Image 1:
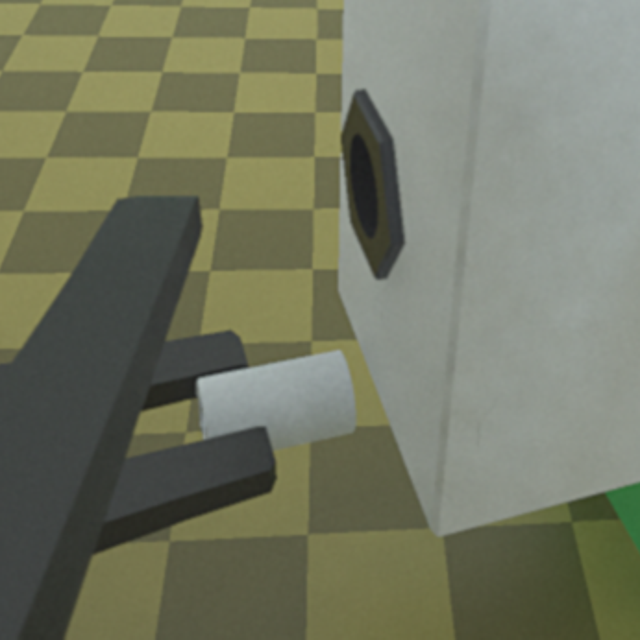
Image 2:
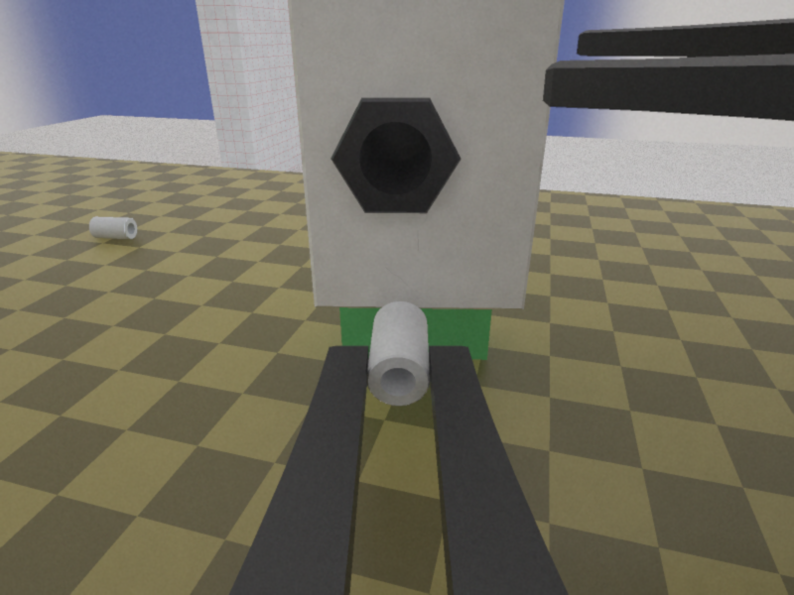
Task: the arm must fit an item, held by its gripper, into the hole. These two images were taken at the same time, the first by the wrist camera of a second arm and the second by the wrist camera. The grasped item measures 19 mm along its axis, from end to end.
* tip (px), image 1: (345, 391)
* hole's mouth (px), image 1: (363, 185)
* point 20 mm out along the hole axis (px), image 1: (192, 211)
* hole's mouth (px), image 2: (395, 159)
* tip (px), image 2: (400, 324)
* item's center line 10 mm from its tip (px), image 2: (399, 352)
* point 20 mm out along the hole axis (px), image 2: (391, 191)
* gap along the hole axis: 1.9 mm
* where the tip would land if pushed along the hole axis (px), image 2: (400, 320)
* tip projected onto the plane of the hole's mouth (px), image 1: (358, 388)

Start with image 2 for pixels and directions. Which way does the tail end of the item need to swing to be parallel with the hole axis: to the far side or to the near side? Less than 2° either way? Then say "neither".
neither

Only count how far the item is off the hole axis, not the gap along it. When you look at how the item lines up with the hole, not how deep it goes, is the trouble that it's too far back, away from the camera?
Yes

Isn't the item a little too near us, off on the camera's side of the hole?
No
